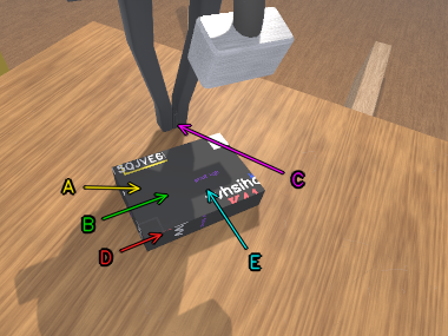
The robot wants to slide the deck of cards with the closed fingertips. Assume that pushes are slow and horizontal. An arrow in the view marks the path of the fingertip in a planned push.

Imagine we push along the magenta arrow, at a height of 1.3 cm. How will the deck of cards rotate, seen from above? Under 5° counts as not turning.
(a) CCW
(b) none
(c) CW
a
